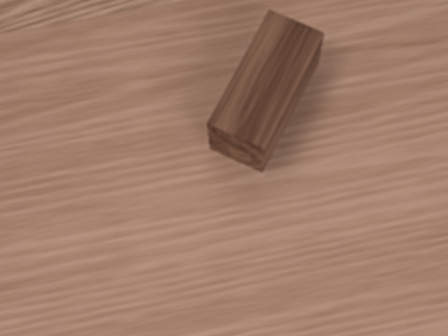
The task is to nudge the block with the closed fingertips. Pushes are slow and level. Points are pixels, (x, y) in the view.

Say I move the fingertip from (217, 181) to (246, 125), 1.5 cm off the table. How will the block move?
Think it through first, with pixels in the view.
In the view, it goes mostly up.
The center of mass is at (265, 92). Projected to the push's height, it's at (266, 88).
The push's line passes through the center of mass.
Pushing up, through the center of mass, slides it with almost no turn.
Answer: It slides along with almost no turn.
